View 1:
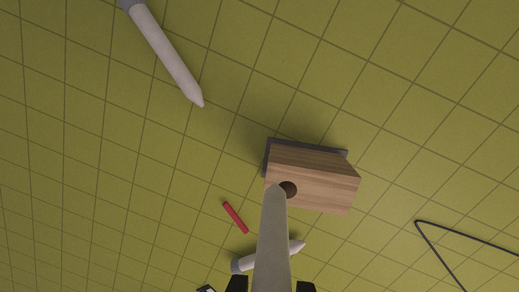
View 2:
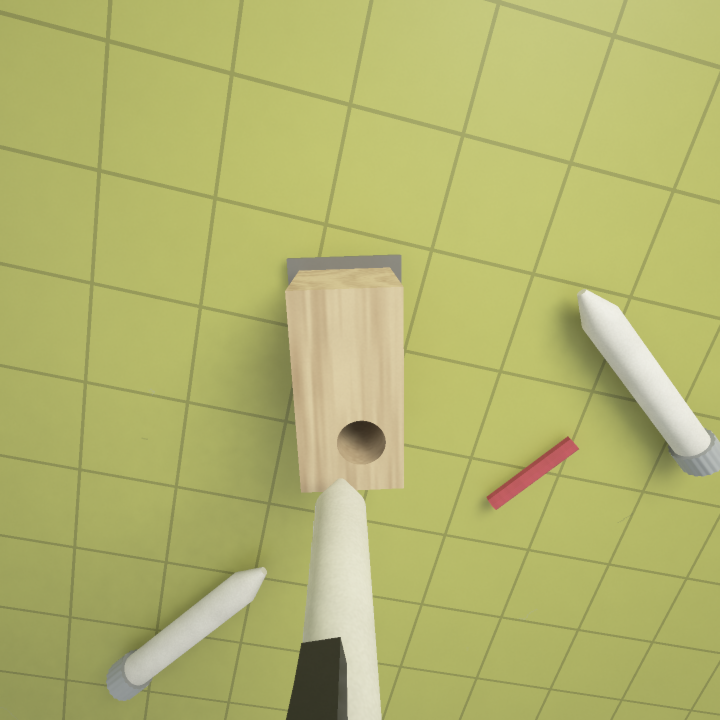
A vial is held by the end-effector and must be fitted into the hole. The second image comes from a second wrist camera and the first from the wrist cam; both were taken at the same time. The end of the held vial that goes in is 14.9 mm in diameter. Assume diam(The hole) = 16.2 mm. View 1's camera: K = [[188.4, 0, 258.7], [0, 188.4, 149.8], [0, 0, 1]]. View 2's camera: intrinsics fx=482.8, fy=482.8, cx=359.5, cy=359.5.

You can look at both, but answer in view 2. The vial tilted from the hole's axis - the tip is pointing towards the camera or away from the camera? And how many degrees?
Away, 0.3°

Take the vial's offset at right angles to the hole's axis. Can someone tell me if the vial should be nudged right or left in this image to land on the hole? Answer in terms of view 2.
It should be nudged right.

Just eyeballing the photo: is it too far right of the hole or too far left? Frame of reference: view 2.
It's too far left.

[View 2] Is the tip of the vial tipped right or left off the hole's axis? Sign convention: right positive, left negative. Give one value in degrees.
-0.2

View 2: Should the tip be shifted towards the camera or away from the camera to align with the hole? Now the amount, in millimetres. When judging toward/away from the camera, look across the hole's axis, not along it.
Towards, 10.2 mm

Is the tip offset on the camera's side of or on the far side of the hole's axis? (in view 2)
Far side
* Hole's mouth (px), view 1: (286, 190)
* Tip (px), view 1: (275, 185)
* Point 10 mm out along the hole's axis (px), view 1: (287, 197)
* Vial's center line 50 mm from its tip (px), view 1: (273, 239)
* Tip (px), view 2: (340, 483)
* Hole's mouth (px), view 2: (361, 443)
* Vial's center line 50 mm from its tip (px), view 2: (339, 606)
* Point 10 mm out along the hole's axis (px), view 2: (362, 458)
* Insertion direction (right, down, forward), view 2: [-0.03, -0.31, 0.95]
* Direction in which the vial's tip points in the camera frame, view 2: [-0.03, -0.30, 0.95]
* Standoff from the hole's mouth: 7.7 mm
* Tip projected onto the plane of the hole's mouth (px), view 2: (340, 470)
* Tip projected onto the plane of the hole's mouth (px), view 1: (275, 179)
